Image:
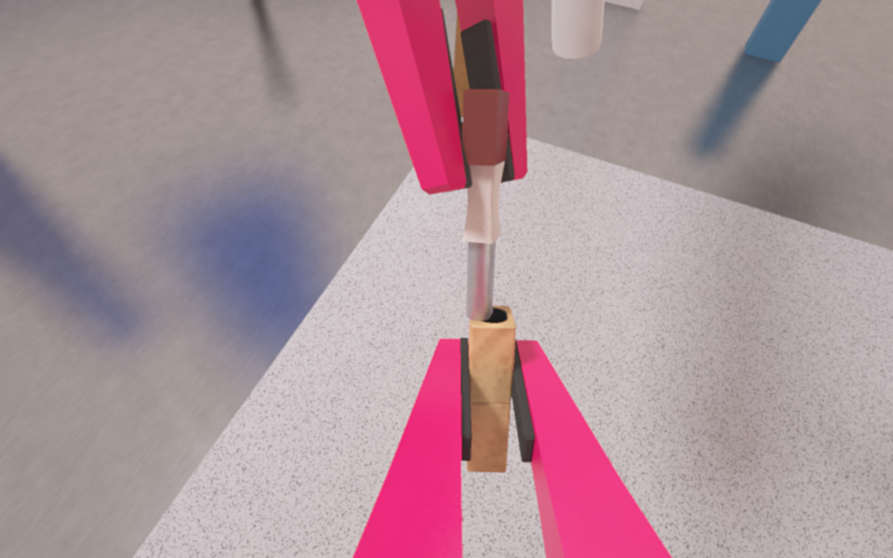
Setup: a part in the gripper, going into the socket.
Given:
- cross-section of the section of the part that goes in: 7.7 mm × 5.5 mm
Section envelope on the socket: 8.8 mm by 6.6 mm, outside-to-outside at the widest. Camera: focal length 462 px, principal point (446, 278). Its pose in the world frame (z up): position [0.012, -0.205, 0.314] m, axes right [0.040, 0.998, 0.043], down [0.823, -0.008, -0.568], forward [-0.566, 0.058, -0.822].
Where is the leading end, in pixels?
(479, 314)
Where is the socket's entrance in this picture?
(491, 314)
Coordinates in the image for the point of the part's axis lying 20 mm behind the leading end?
(482, 226)
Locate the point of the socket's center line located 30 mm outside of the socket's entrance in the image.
(498, 178)
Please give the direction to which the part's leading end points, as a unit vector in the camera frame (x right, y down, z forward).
[-0.01, 0.94, 0.33]
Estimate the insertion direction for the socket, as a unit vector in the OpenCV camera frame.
[-0.01, 0.94, 0.33]
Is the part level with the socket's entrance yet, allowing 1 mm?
Yes
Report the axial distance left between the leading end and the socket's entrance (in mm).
0.2
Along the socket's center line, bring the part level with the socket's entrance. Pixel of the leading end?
(479, 314)
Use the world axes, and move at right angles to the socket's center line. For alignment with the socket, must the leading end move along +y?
Yes
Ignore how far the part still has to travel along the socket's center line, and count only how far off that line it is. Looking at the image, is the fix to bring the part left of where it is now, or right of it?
The fix is to bring it right.
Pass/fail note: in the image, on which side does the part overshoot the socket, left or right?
Left
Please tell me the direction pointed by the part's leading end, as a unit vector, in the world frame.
[0.59, 0.00, -0.81]
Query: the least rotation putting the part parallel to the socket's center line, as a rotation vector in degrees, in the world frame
[0, 0, 0]
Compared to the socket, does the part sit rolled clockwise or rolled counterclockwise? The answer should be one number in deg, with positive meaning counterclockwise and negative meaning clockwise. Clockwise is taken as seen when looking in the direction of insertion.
-15
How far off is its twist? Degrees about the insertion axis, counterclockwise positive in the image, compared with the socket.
-15
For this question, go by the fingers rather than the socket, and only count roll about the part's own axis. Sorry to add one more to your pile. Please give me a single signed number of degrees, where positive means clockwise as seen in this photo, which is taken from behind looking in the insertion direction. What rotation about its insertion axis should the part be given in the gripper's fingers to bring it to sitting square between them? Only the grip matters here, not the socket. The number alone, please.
25
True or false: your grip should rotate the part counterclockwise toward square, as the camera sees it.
False
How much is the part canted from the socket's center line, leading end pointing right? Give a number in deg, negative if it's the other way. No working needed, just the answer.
0
